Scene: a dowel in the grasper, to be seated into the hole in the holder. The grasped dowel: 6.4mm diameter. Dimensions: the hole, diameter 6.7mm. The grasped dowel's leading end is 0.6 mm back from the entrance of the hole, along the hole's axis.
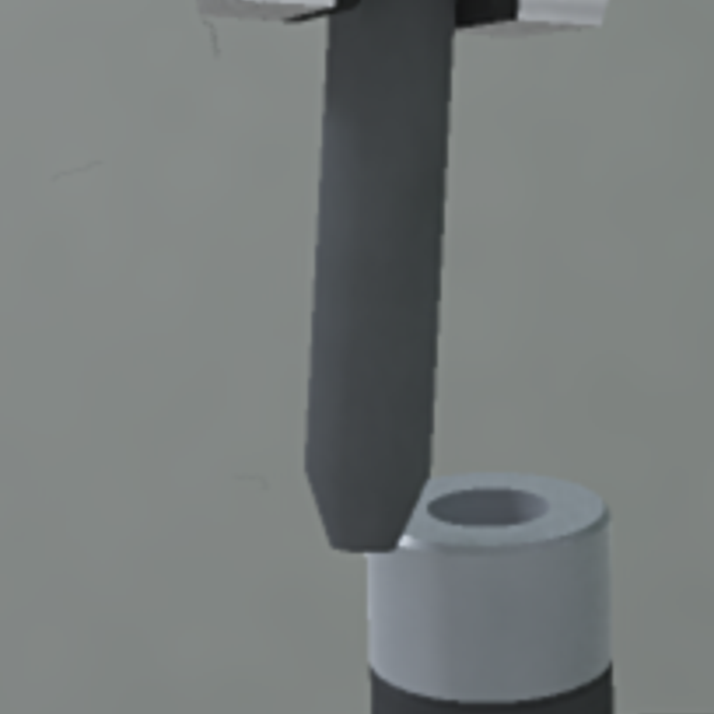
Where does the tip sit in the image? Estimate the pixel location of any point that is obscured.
(363, 547)

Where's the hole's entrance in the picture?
(488, 507)

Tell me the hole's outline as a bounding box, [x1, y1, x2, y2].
[426, 488, 550, 527]

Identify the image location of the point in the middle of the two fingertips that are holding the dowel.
(391, 20)

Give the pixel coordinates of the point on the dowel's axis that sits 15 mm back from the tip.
(379, 249)

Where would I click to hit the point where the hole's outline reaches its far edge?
(486, 488)

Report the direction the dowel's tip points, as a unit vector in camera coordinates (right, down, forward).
[-0.05, 1.00, -0.01]

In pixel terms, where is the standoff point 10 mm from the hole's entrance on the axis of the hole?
(484, 326)

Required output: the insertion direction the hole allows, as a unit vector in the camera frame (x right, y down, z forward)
[0.02, 0.99, 0.15]

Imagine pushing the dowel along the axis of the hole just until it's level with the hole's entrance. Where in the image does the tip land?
(363, 558)

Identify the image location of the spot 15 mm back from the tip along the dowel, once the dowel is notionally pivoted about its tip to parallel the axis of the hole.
(355, 254)

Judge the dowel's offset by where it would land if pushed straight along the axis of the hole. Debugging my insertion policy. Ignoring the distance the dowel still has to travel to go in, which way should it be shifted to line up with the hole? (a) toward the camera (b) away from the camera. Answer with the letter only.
b

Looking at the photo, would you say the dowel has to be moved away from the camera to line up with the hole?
Yes

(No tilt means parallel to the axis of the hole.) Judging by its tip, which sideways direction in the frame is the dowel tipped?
Left

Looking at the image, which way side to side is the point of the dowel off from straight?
Left

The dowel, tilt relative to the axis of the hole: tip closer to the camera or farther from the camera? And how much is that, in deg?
9° closer

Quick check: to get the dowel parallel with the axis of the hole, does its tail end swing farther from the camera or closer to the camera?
closer
